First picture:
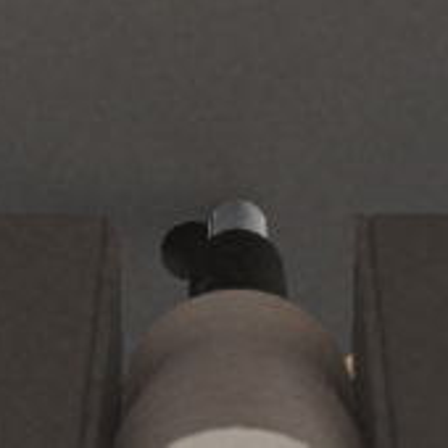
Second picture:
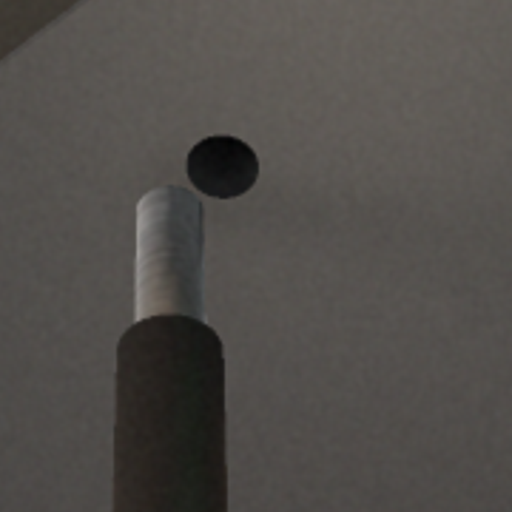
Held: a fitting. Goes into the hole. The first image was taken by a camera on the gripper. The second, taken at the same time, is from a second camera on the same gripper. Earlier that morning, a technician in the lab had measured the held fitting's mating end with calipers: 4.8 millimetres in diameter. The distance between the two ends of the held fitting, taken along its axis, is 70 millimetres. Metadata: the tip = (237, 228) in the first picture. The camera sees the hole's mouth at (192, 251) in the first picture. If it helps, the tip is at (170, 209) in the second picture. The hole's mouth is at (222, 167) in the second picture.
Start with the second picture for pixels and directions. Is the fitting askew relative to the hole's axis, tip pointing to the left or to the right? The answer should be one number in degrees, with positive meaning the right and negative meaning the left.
-5
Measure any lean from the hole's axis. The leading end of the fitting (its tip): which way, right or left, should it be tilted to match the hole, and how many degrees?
Right, 5°
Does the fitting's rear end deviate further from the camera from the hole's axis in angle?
Yes
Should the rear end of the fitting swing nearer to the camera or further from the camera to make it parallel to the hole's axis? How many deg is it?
Nearer, 10 deg
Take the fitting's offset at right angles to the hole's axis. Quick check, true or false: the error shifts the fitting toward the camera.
False
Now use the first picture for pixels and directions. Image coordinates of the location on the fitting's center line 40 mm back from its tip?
(237, 383)
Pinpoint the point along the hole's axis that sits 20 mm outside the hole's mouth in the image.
(207, 366)
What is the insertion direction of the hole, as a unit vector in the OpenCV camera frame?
[-0.08, -0.19, 0.98]
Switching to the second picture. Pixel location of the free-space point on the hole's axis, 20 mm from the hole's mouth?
(204, 321)
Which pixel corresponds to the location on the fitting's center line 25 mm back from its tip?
(170, 469)
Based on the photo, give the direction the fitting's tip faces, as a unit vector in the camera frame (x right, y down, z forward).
[0.00, -0.59, 0.80]
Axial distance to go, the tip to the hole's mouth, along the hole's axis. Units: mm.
1.8 mm
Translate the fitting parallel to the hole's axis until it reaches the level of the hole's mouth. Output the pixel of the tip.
(172, 197)
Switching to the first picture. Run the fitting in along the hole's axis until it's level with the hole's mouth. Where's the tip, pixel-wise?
(235, 219)
